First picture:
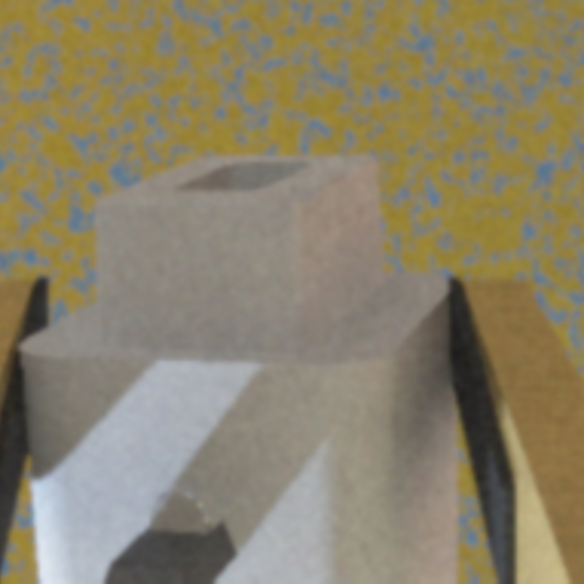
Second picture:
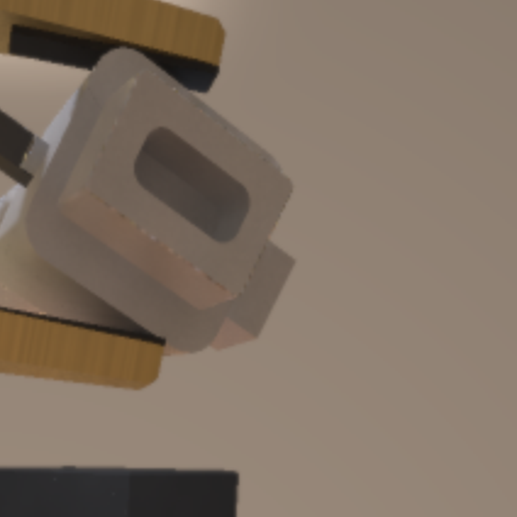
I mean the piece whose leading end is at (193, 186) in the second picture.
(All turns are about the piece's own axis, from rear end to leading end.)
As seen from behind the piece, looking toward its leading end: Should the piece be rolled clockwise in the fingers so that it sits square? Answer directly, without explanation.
Yes

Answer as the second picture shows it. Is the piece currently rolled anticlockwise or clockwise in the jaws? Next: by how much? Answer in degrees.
18 deg clockwise

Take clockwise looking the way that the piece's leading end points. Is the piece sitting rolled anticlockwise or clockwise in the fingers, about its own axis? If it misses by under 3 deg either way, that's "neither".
Anticlockwise

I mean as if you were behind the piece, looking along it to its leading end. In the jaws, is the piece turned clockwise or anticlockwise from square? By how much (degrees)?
18 deg anticlockwise
